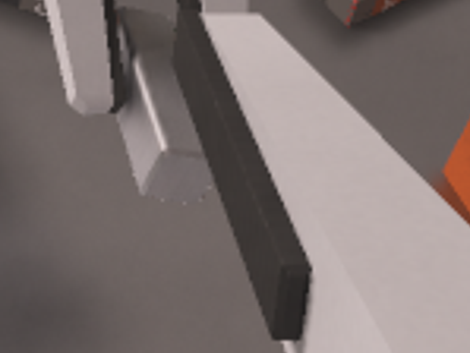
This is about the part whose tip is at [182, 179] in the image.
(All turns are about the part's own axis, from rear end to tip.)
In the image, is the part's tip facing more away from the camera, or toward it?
toward
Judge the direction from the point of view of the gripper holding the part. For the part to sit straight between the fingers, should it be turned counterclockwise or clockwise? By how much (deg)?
clockwise, 17°
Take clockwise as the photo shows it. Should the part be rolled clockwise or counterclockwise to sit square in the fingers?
counterclockwise
